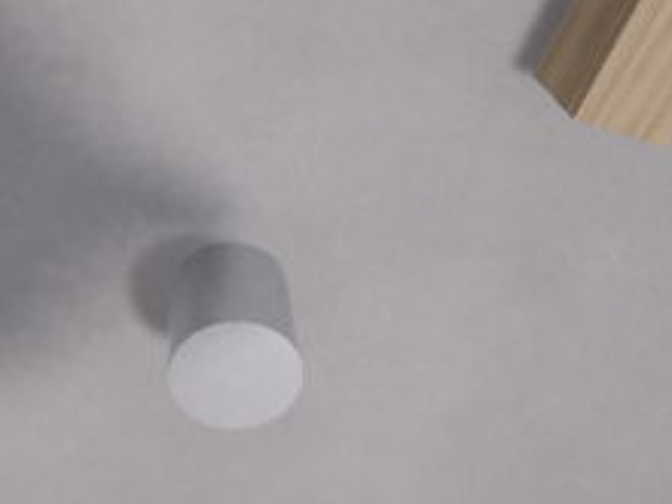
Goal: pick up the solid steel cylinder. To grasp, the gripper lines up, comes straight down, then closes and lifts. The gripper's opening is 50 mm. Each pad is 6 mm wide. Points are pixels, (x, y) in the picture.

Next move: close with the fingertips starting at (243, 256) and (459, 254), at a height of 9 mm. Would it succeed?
No
